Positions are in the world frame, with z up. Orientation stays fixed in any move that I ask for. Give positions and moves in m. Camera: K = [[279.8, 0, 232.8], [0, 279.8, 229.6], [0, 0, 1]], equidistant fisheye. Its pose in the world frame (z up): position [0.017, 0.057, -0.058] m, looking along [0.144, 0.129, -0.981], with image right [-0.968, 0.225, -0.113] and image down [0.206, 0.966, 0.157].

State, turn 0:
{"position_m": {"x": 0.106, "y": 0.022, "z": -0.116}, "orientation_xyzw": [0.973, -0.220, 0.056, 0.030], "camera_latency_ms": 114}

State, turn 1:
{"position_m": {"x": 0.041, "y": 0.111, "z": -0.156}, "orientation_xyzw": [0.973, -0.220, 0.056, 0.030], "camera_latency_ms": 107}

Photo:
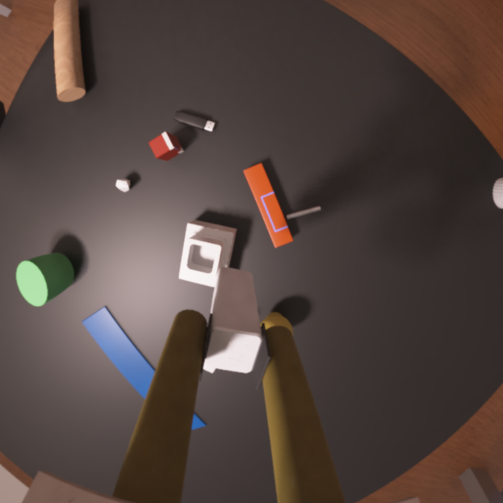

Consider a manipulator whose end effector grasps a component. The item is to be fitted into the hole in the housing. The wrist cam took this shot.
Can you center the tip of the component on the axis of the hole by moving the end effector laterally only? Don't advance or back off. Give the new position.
{"x": 0.069, "y": 0.103, "z": -0.156}

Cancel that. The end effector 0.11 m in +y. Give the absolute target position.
{"x": 0.041, "y": 0.221, "z": -0.156}
